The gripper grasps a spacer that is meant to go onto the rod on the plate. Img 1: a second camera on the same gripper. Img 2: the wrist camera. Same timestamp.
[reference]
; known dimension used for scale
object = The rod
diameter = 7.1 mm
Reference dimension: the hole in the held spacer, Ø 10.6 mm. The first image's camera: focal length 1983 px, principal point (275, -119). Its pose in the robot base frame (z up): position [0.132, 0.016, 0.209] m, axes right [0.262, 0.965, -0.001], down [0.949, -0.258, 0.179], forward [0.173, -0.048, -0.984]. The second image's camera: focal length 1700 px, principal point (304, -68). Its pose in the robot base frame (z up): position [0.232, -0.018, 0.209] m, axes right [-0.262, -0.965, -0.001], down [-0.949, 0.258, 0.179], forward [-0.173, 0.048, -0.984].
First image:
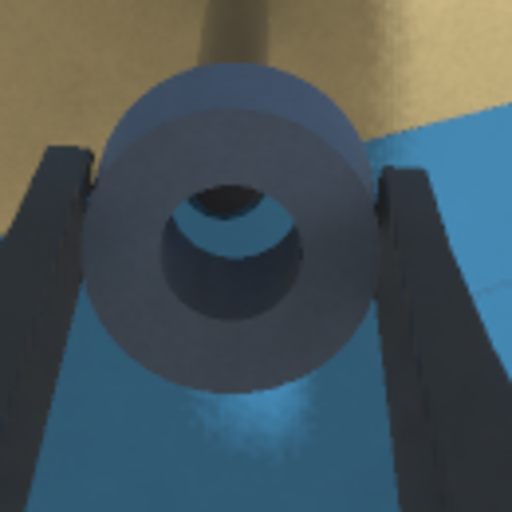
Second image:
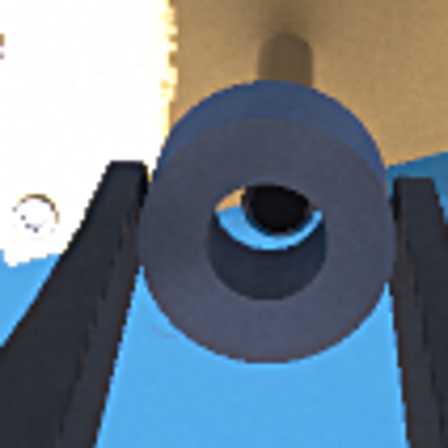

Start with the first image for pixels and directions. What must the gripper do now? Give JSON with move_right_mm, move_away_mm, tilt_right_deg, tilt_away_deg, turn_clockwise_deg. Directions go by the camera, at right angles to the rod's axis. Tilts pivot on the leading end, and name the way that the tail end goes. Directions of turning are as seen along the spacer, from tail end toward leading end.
{"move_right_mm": -1.0, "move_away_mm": -1.0, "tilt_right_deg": 0, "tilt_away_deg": 0, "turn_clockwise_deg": 0}
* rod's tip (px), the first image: (223, 181)
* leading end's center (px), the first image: (235, 195)
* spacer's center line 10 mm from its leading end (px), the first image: (231, 240)
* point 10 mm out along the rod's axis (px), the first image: (220, 224)
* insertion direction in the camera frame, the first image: [0.00, -0.18, 0.98]
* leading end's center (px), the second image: (269, 194)
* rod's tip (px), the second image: (279, 205)
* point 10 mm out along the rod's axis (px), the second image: (277, 243)
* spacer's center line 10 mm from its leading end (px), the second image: (267, 232)
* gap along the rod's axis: 0.2 mm
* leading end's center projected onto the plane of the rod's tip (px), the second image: (269, 194)
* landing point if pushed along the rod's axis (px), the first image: (235, 194)
